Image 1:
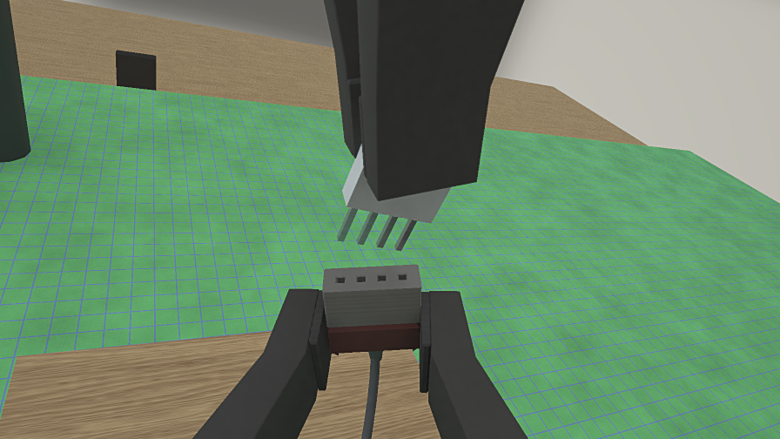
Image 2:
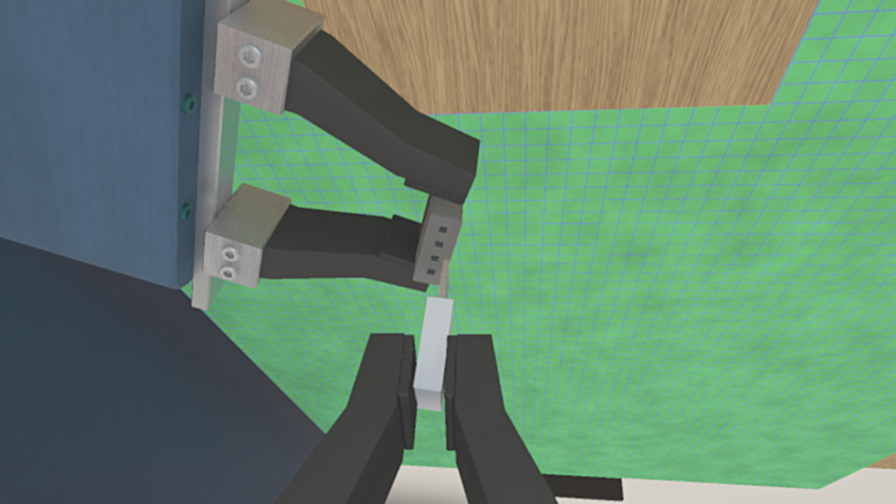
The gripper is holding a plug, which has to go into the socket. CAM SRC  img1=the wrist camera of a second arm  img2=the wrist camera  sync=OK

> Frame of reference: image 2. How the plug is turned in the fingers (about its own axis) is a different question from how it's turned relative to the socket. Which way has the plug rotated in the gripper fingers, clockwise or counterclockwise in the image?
Clockwise

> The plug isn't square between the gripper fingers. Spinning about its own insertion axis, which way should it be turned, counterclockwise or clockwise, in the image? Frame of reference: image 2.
counterclockwise

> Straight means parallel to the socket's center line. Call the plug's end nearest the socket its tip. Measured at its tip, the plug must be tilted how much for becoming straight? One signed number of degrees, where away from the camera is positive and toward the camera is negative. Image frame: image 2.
+23.2°

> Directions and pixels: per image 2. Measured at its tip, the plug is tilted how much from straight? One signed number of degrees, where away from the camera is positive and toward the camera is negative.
-23.2°

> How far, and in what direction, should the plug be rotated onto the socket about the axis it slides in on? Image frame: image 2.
11.2 degrees clockwise

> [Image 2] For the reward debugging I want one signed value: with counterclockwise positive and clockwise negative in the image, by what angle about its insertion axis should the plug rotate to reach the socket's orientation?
-11.2°

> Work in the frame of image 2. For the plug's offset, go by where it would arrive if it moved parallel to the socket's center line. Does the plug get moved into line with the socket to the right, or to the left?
left

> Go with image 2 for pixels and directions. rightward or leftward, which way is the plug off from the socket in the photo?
rightward

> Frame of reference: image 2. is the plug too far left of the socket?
no

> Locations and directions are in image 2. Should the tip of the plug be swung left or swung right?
It should be swung left.

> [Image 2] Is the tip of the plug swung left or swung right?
It's swung right.

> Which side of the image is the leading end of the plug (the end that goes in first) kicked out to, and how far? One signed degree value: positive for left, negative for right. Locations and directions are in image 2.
-4.1°
